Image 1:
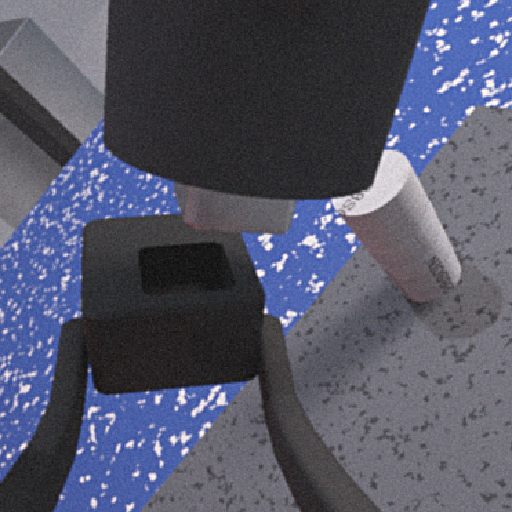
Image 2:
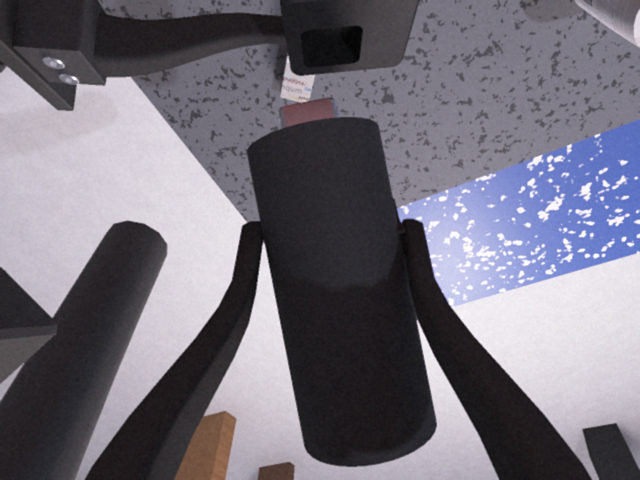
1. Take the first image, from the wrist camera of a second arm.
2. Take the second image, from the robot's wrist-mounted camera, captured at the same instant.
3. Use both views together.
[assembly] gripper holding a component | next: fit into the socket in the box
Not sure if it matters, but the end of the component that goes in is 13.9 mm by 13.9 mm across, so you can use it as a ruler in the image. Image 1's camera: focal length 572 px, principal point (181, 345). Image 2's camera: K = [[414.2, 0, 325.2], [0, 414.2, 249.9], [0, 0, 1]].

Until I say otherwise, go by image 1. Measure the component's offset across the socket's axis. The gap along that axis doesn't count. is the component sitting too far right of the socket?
yes
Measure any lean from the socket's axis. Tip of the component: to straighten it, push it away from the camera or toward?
Away
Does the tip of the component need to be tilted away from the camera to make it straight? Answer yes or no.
yes
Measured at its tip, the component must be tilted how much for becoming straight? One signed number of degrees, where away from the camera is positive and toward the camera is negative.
+7°
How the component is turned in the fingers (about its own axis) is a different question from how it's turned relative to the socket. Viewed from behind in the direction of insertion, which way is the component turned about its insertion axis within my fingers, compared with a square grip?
Clockwise
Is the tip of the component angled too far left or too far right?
Too far left
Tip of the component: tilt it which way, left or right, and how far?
8° to the right
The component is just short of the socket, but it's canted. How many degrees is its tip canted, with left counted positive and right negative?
+8°
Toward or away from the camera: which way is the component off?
Toward the camera
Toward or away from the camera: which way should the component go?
Away from the camera
